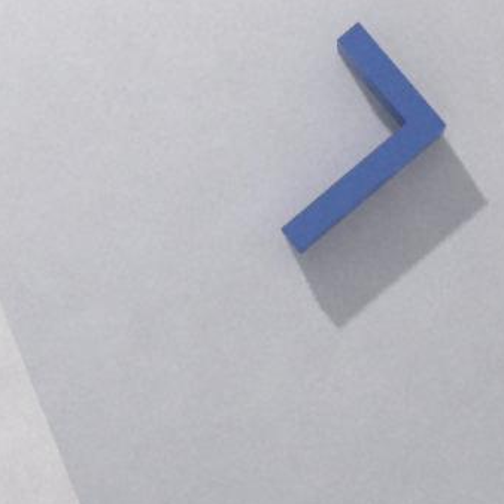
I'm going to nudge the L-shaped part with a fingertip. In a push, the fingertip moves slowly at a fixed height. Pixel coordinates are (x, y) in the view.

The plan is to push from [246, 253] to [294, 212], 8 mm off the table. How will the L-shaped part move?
It slides along with almost no turn.
